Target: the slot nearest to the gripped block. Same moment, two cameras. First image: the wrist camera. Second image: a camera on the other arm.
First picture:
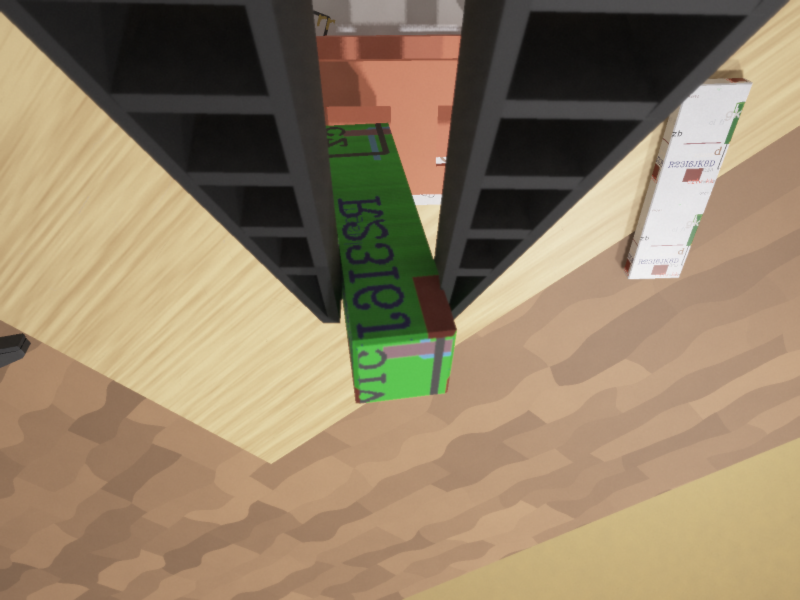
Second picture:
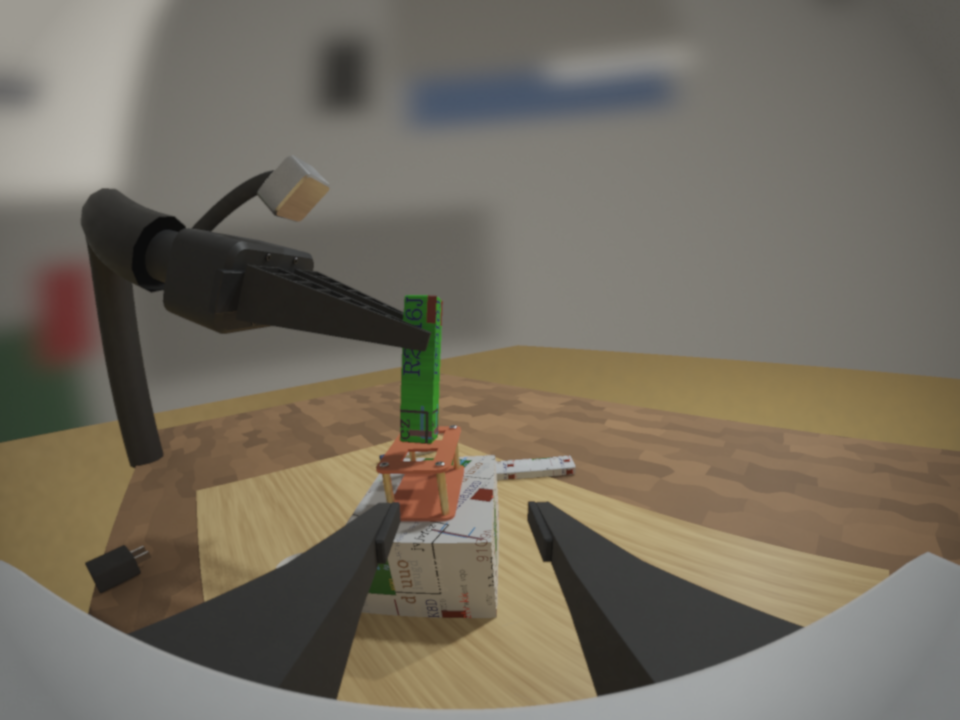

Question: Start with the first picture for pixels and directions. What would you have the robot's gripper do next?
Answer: Tilt the gripped block's tail end 9° left and 5° towards the camera, pivoting on its tip. Move the gripped block 0.6 mm right and 1.1 mm towards the camera. Then guide it straight in.
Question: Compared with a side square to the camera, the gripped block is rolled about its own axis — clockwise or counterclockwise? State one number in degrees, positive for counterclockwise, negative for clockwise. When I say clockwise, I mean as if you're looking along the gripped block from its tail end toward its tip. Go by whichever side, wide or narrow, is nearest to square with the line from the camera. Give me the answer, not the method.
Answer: -10
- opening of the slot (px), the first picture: (360, 137)
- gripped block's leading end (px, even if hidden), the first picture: (356, 152)
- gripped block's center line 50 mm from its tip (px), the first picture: (379, 255)
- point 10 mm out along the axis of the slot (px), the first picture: (358, 150)
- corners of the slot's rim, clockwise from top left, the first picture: (326, 106), (390, 106), (391, 166), (331, 167)
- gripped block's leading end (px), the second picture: (419, 440)
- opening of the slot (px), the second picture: (420, 454)
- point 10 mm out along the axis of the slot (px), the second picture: (418, 439)
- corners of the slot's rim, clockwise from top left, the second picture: (407, 448), (438, 447), (433, 460), (400, 461)
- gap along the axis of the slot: 9.5 mm
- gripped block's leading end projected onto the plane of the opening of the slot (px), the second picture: (421, 454)
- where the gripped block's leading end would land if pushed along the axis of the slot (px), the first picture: (357, 140)
